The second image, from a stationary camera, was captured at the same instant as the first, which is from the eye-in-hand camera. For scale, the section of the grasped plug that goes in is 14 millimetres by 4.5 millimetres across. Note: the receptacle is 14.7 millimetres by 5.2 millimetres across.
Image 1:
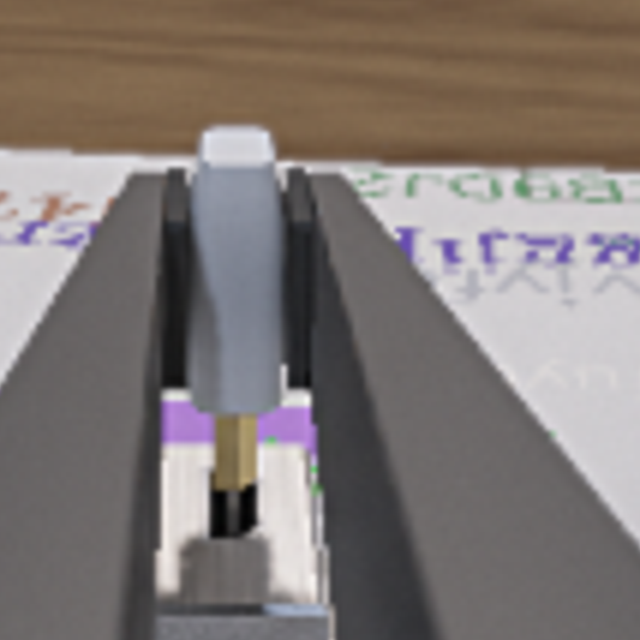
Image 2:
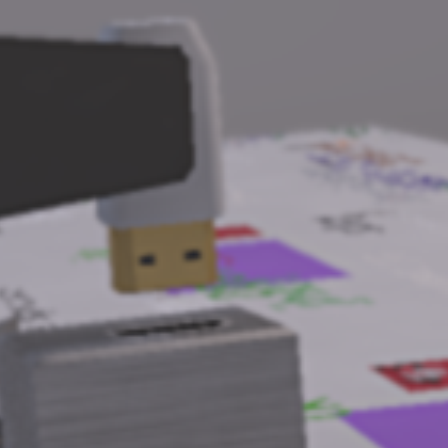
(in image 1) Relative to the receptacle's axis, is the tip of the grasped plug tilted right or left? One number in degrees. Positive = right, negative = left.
0
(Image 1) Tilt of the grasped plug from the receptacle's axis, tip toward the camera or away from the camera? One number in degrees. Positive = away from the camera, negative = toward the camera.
0
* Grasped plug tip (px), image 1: (233, 459)
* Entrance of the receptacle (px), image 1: (233, 503)
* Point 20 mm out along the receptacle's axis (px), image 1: (235, 335)
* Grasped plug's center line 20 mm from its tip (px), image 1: (235, 286)
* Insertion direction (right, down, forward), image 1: [-0.01, 0.98, 0.20]
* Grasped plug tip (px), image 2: (167, 287)
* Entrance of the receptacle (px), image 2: (171, 328)
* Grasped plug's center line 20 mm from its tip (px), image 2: (155, 136)
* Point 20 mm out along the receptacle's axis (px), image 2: (158, 178)
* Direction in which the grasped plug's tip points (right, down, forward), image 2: [0.08, 1.00, 0.03]
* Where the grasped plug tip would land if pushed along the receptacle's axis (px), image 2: (170, 329)
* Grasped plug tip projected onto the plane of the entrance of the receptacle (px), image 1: (233, 504)
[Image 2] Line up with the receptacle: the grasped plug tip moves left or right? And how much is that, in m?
Right, 0.0001 m
